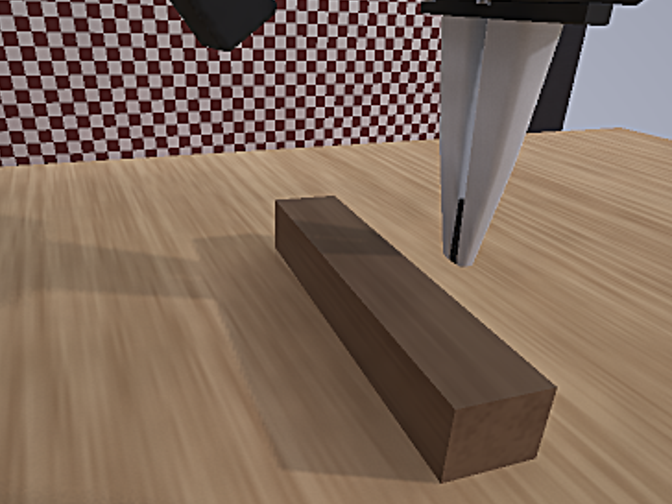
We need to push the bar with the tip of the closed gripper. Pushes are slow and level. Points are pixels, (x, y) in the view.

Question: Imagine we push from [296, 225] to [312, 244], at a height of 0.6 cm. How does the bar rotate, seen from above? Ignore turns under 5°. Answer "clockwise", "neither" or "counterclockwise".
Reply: neither
